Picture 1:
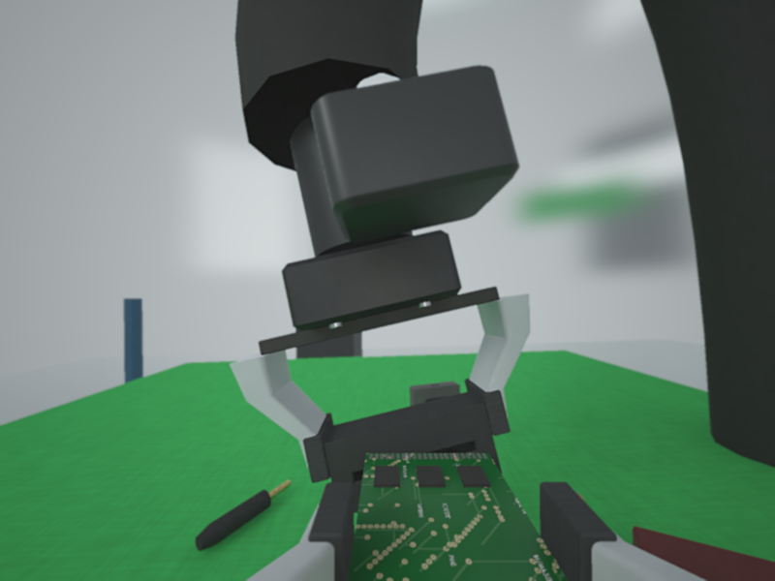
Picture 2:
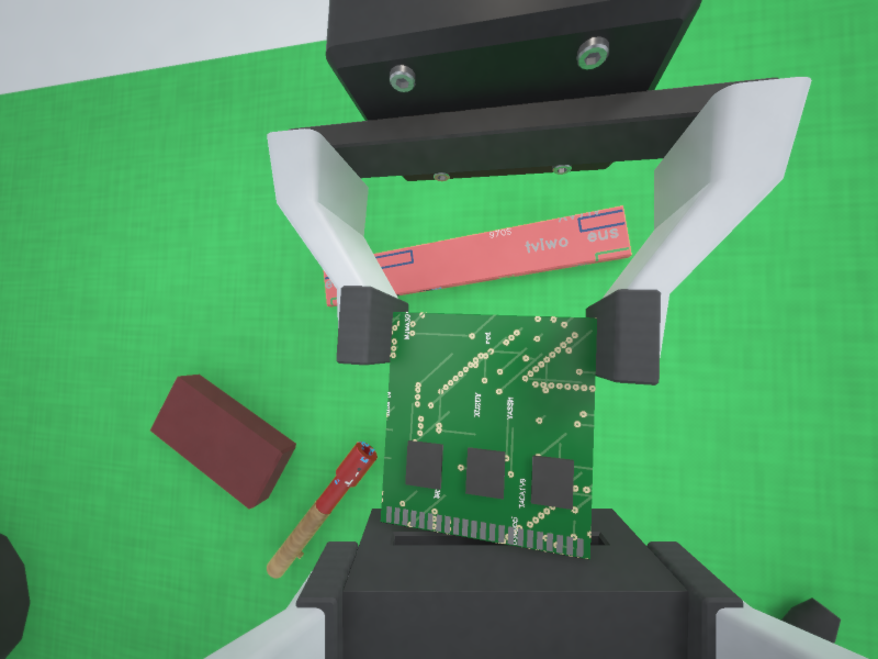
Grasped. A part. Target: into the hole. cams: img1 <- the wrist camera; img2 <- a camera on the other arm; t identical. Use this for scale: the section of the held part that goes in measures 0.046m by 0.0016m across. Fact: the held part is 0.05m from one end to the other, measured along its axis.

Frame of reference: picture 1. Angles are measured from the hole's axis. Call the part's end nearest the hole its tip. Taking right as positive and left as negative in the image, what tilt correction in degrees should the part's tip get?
-3°
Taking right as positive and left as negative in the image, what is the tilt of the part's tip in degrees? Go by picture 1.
3°
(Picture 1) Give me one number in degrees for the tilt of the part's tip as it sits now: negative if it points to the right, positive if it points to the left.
-3°
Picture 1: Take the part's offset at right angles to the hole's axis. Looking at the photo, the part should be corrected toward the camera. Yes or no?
No
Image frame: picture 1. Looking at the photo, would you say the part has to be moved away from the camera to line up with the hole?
Yes
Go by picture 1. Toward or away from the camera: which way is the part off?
Toward the camera
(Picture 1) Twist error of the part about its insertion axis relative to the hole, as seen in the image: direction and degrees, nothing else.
clockwise 13°
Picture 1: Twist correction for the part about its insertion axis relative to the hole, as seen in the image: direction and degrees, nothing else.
counterclockwise 13°
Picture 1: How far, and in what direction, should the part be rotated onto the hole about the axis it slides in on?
13 degrees counterclockwise
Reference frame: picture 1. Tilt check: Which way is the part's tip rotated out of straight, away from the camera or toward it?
The tip is rotated 4° toward the camera.
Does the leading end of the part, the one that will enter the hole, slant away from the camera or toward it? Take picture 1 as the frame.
toward
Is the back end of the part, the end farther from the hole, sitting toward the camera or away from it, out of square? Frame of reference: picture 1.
Away from it
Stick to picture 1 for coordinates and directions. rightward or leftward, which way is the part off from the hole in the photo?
rightward
